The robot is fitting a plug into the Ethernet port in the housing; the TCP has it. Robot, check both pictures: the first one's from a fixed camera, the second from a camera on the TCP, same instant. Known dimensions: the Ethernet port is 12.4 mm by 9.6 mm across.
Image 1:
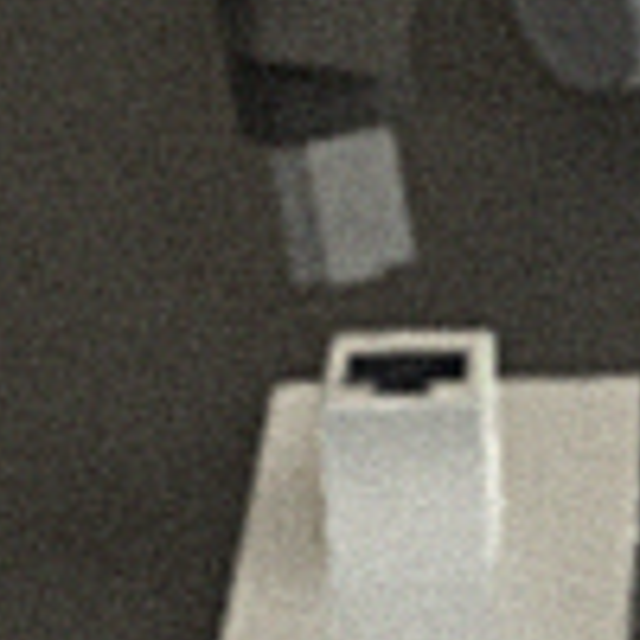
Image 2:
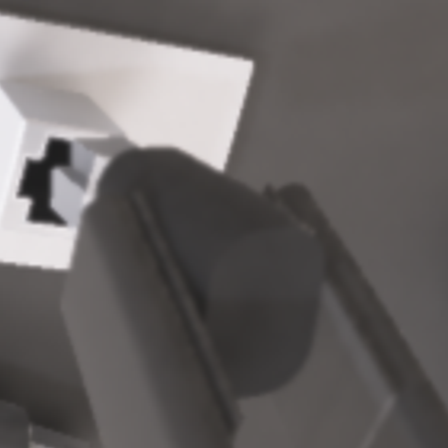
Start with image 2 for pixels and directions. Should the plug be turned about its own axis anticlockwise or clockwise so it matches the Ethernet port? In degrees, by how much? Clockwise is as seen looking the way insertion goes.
10.3° clockwise
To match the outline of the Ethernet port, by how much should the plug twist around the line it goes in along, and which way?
Clockwise, 10.3°.
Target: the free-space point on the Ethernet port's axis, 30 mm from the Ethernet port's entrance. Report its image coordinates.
(135, 286)
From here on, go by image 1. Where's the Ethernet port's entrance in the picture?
(406, 367)
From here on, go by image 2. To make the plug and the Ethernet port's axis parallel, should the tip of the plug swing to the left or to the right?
right
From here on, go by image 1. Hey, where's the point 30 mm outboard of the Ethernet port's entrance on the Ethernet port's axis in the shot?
(388, 84)
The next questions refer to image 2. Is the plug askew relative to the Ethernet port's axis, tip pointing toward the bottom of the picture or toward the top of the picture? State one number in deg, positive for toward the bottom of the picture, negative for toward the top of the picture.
5.4
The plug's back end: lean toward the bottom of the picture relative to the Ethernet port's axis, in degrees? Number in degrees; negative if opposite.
-5.4
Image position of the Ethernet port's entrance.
(62, 183)
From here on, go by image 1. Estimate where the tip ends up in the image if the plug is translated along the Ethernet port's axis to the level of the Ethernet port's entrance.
(358, 370)
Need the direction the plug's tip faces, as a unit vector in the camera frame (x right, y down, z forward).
[0.15, 0.95, 0.28]
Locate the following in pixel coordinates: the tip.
(351, 259)
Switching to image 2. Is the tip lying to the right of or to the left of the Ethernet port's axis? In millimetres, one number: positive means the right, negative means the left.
0
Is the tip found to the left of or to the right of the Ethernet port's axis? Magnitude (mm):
0 mm
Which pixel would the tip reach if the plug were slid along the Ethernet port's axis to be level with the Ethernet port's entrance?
(68, 150)
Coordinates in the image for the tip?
(94, 183)
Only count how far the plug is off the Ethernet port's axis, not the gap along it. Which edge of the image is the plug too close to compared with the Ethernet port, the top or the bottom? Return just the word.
top
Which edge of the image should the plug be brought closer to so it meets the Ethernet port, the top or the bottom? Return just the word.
bottom
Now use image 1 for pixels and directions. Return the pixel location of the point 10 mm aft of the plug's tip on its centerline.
(334, 164)
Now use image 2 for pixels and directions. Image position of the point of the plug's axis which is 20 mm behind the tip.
(162, 236)
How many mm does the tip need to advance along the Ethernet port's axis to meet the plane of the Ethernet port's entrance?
12 mm
